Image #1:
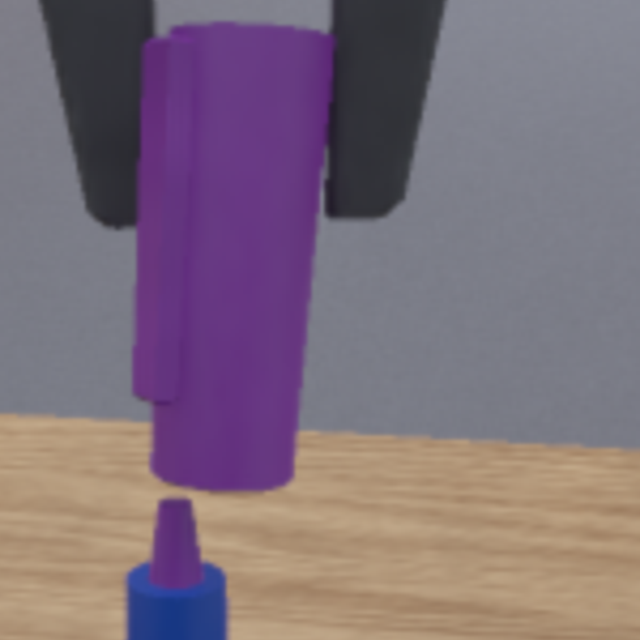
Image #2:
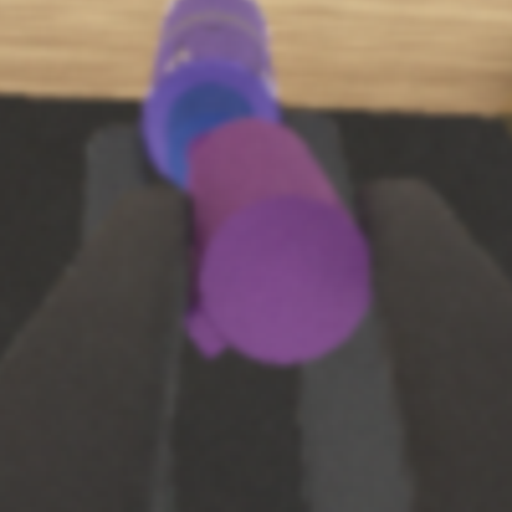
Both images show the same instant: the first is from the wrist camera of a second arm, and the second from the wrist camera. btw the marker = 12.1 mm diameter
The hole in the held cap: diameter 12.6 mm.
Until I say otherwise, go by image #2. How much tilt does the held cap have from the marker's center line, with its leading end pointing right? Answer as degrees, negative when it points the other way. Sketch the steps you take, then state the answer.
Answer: Leading end at (251, 181)
30 mm back along its center line: (276, 251)
If it were straight, that would be at (258, 281)
The difference has a component of 18.7 px right
At about 10.87 px/mm, that's 18.7 / 10.87 = 1.7 mm
Its back end leans asin(1.7 / 30) = 3° that way, so its leading end points left
Answer: -3

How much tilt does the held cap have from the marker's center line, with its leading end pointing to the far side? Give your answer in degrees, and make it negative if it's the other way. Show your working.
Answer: Leading end at (251, 181)
30 mm back along its center line: (276, 251)
If it were straight, that would be at (258, 281)
The difference has a component of 29.1 px to the near side
At about 10.15 px/mm, that's 29.1 / 10.15 = 2.9 mm
Its back end leans asin(2.9 / 30) = 6° that way, so its leading end points to the far side
Answer: 6

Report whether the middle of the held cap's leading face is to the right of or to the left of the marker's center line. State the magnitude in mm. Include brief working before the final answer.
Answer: Leading end at (251, 181), marker at (210, 176)
Gap along the axis ≈ 2.8 mm
Pushed straight on, it lands at (251, 174)
Its miss has a component of 40.9 px right
Scale that way ≈ 8.61 px/mm
Offset = 40.9 / 8.61 = 4.8 mm
Answer: 4.8 mm right
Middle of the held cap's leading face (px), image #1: (221, 475)
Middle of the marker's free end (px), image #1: (175, 502)
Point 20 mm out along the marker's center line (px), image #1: (173, 302)
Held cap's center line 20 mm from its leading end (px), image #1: (235, 268)
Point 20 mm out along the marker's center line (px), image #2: (208, 235)
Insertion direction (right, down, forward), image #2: [-0.02, -0.29, 0.96]
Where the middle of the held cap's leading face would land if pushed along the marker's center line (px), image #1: (220, 502)

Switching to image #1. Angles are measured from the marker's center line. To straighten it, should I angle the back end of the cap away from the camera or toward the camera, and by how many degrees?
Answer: Toward the camera, 5 degrees

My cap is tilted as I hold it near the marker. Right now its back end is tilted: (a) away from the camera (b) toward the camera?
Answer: a
